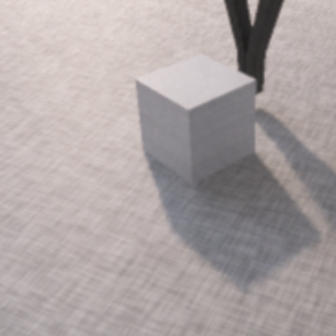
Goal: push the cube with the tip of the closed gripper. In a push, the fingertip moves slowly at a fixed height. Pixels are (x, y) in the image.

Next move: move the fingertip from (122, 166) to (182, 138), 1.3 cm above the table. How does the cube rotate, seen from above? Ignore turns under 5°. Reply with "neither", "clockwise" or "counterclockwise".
neither
